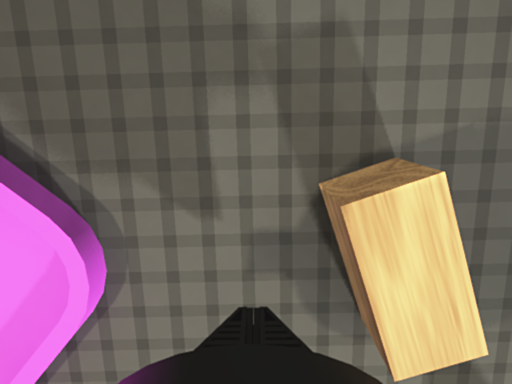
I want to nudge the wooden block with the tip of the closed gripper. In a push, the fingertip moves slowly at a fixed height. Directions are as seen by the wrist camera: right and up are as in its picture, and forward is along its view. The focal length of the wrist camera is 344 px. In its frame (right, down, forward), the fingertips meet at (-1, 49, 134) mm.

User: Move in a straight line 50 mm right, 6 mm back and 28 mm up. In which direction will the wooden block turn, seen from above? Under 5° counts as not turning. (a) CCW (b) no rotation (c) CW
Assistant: c

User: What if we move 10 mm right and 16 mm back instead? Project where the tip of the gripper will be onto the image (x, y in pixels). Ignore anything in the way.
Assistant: (281, 334)

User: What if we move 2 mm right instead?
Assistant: (259, 317)
